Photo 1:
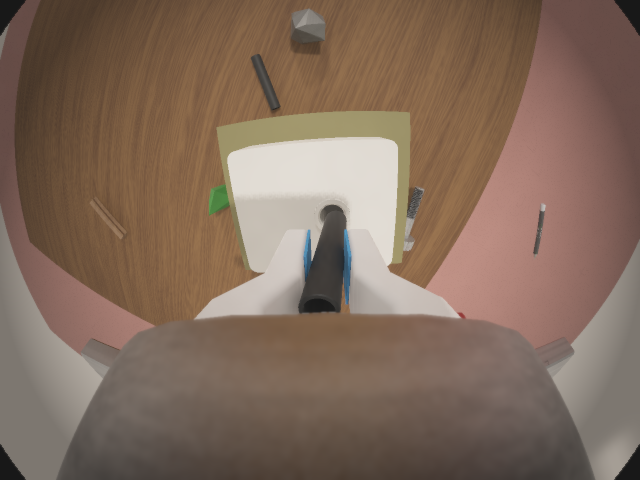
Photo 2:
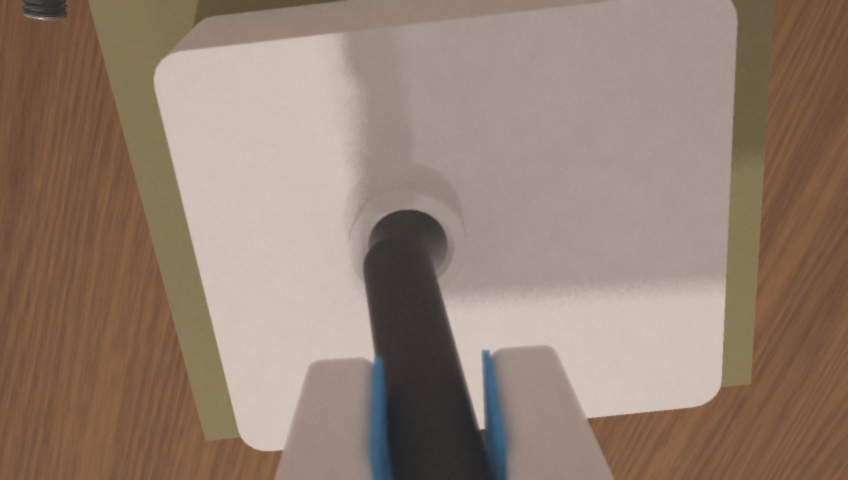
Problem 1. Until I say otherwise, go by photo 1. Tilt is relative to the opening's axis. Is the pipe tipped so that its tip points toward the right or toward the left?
Its tip points toward the right.
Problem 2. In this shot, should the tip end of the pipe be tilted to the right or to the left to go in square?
It should be tilted to the left.
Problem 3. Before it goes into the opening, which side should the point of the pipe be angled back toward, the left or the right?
It should be angled back toward the left.
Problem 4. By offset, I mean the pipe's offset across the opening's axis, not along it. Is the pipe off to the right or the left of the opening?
It's off to the right.
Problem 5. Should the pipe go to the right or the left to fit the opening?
It should go to the left.
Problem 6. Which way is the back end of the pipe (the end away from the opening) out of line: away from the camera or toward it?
Toward it
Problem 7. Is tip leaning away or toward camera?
away
